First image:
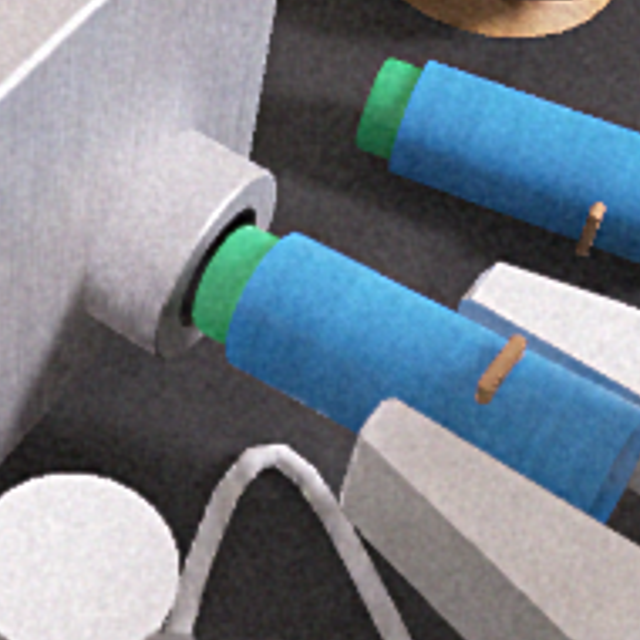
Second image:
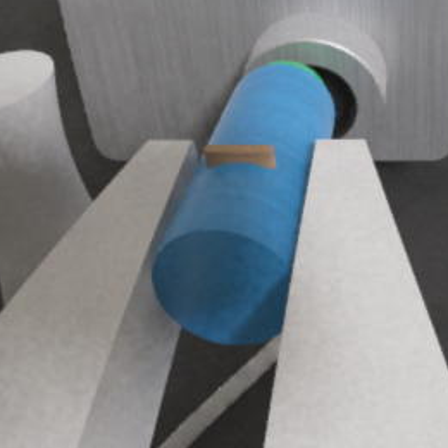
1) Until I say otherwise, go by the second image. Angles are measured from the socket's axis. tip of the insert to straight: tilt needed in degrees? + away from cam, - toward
-5°
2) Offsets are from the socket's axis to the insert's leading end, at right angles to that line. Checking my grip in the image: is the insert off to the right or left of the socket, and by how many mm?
Left, 4.7 mm
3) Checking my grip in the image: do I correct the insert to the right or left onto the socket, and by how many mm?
Right, 4.7 mm
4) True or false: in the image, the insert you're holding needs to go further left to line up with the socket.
False
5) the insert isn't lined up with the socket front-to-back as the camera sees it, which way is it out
forward, toward the camera
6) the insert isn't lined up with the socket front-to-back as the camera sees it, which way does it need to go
back, away from the camera
